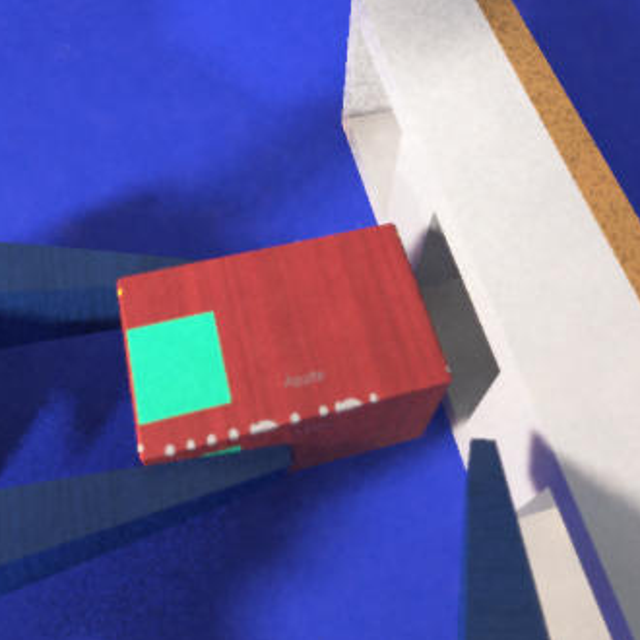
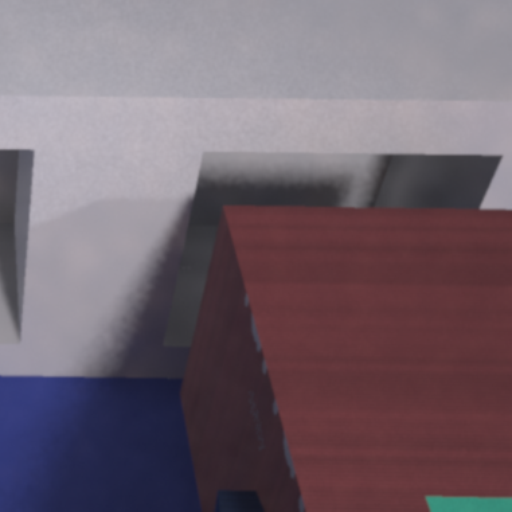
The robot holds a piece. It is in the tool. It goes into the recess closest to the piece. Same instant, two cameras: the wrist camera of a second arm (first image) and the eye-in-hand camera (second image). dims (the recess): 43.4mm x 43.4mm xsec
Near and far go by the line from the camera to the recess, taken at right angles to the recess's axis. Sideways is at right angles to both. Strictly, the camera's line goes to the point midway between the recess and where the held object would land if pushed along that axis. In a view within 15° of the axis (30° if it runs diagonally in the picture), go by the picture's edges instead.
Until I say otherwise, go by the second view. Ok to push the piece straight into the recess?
Yes. It's lined up and straight, so guide it straight in.
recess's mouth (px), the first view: (448,324)
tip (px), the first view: (410,333)
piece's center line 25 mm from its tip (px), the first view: (314,356)
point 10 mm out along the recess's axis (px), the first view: (411,333)
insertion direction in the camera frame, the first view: [0.96, -0.20, 0.20]
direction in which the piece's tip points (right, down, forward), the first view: [0.96, -0.20, 0.20]
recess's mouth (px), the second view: (318,258)
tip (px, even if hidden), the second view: (336,305)
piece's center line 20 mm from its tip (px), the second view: (374,413)
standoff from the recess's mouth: 10.3 mm
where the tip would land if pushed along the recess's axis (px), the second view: (319,257)
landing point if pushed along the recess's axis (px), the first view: (448,323)

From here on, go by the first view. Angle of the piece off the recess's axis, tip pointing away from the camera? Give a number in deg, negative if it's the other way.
0

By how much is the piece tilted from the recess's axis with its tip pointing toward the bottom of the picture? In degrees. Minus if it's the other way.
0
